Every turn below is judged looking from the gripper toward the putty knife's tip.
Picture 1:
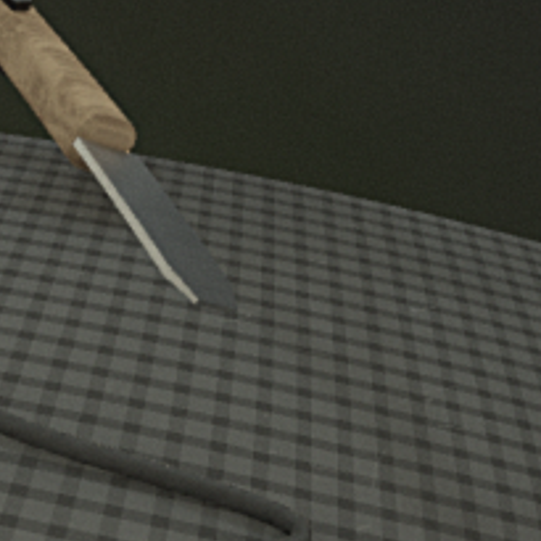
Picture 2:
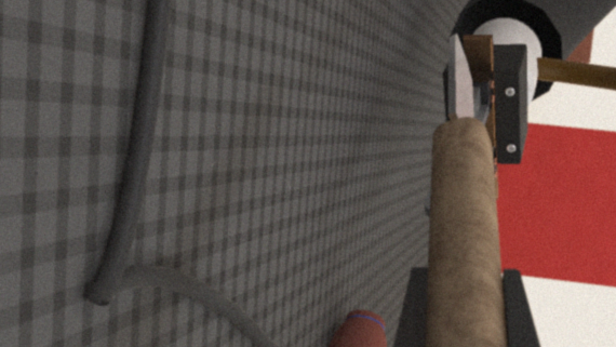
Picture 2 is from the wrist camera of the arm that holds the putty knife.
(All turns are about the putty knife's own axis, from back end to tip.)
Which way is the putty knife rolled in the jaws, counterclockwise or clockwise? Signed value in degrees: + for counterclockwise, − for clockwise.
+20
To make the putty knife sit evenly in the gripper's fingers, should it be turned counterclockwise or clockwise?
Clockwise
